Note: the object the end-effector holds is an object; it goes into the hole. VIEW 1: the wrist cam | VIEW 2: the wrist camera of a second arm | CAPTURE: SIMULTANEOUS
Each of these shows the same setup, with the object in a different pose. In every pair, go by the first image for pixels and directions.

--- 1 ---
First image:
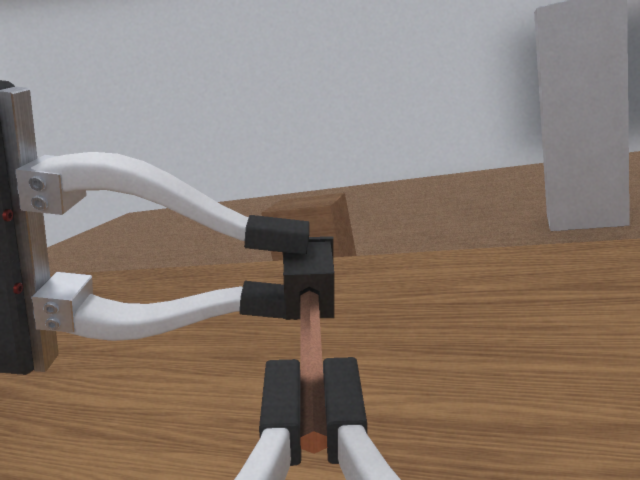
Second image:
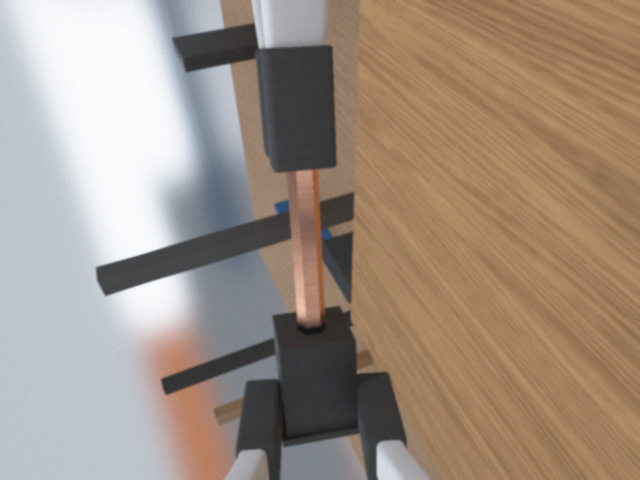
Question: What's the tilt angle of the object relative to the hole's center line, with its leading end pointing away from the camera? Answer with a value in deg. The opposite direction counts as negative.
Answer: 0

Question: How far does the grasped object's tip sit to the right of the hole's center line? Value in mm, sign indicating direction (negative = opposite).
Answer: 0

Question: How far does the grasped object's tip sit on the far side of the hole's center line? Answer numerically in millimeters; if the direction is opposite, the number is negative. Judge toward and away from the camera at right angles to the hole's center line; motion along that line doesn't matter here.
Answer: 0

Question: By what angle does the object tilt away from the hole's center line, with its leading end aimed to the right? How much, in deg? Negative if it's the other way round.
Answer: 0

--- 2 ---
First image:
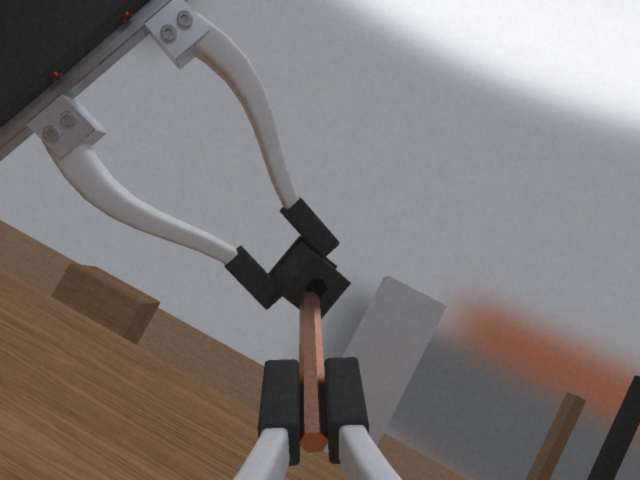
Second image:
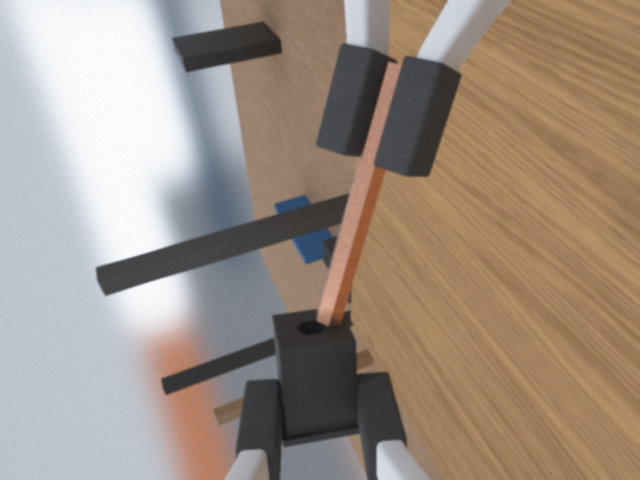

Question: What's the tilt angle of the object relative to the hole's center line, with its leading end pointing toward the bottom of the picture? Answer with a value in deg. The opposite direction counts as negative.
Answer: -14

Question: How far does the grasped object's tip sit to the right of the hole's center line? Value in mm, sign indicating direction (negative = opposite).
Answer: -3

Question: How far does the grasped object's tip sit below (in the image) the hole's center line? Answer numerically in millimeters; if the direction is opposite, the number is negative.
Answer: +4

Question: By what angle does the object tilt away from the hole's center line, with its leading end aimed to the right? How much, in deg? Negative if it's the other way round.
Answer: +10

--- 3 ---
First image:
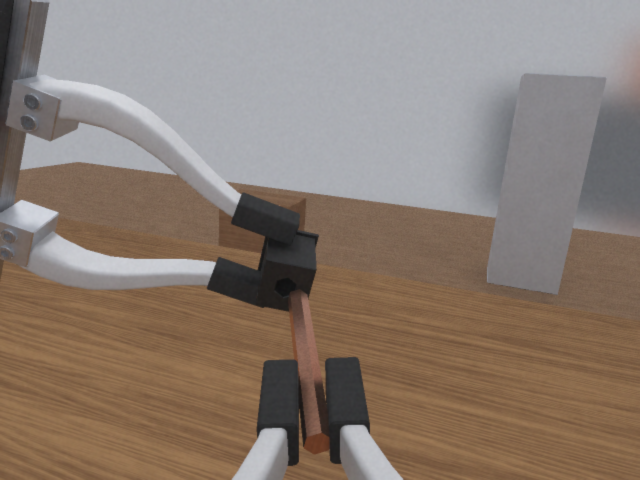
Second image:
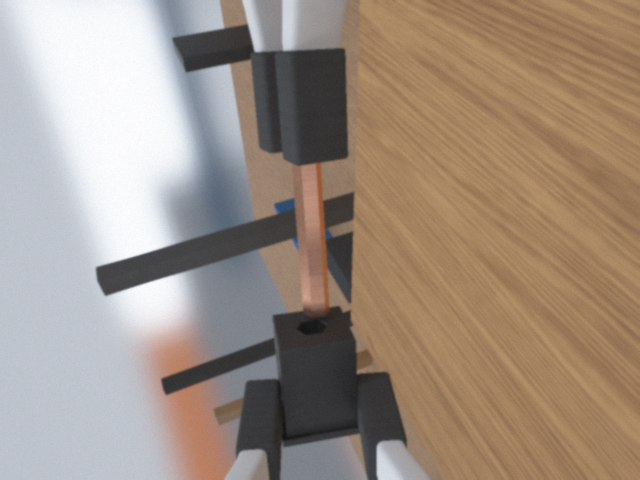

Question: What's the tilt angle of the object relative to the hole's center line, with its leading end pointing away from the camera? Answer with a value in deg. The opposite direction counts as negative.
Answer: -1

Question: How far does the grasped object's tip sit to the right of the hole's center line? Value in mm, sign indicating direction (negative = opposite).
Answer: +5

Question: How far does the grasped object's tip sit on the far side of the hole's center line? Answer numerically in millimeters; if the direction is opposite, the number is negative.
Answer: +4

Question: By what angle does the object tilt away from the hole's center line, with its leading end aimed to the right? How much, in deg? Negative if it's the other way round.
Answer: -5

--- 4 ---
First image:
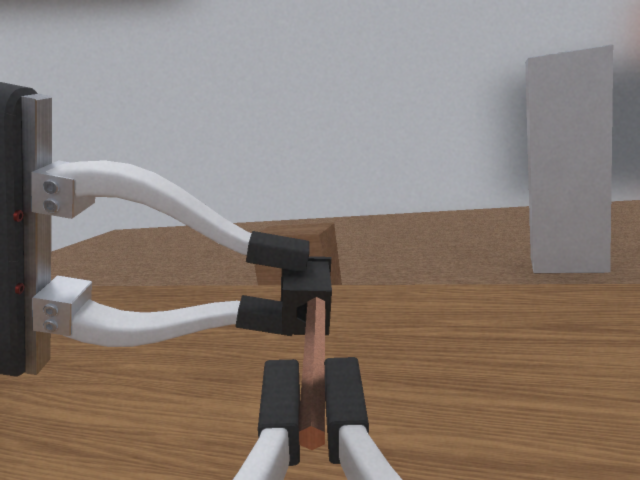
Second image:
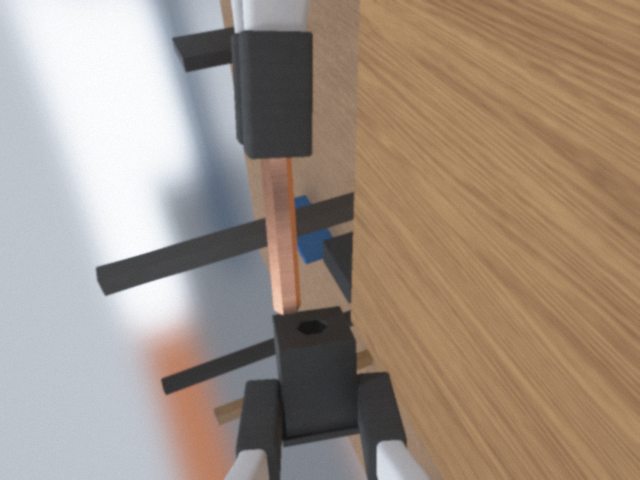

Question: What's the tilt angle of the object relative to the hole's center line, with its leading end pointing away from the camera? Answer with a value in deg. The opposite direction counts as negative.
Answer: 0

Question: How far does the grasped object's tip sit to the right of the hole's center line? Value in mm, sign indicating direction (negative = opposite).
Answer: +4

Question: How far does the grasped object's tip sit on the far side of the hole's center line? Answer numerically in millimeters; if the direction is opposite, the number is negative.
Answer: -6

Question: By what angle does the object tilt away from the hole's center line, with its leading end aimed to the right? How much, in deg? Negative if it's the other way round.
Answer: +3

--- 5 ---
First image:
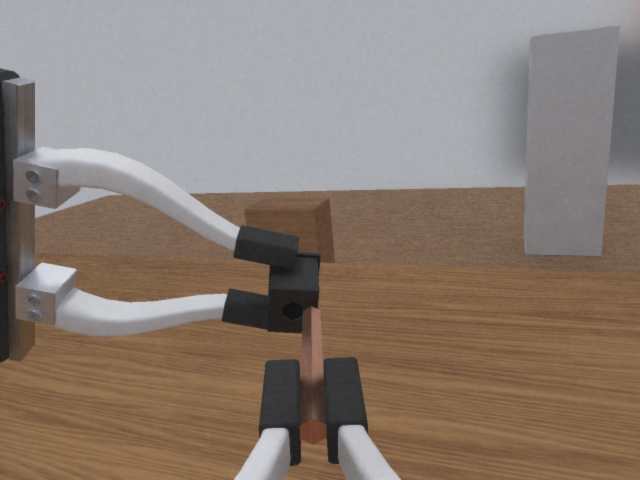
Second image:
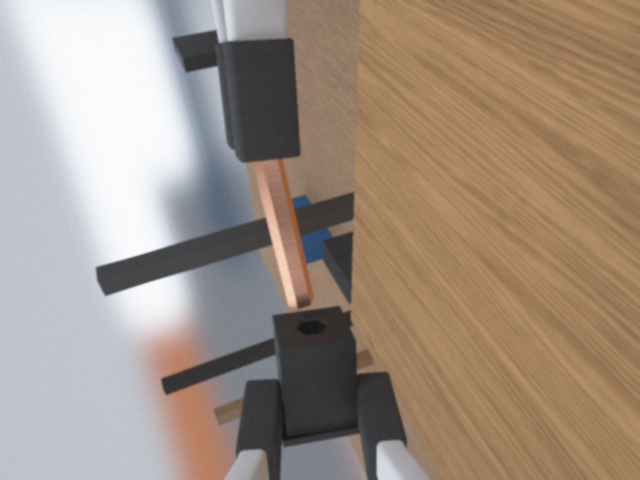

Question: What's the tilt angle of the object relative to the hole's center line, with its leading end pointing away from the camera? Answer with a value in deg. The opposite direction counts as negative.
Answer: +9

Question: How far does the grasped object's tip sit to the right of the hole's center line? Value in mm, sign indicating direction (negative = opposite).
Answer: +8

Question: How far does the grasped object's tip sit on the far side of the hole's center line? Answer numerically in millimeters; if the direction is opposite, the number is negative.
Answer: -1

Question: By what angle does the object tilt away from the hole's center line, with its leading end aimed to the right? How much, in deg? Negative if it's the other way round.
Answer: +1

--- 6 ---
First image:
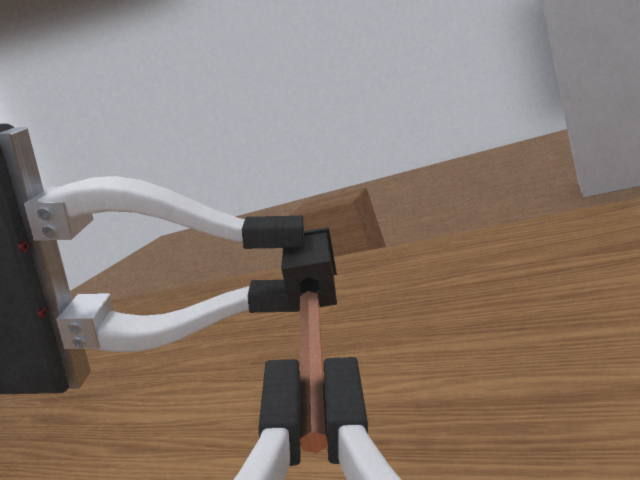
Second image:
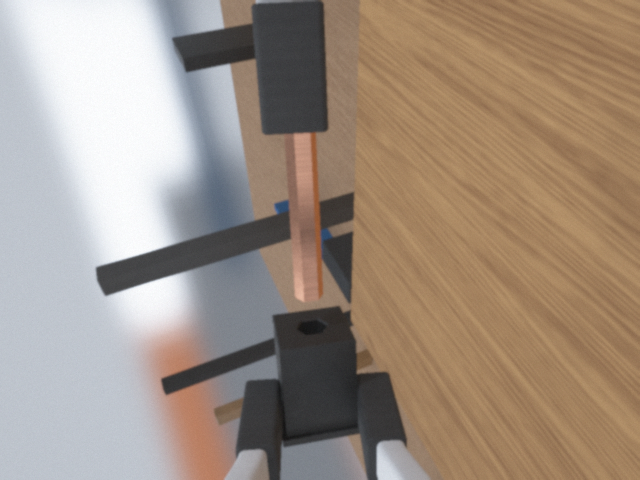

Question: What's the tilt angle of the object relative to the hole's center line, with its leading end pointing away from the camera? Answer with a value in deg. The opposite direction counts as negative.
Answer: 0

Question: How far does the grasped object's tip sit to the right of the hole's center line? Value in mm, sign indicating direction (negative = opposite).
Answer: 0

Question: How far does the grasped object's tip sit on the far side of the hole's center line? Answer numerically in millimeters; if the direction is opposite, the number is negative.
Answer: 0

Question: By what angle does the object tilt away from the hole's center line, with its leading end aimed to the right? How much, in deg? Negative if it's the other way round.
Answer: 0
